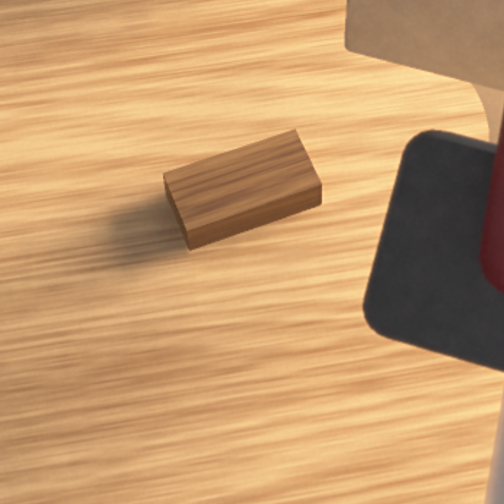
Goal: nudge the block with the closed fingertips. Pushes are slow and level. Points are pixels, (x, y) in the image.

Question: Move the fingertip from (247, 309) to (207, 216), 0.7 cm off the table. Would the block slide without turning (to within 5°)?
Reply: No
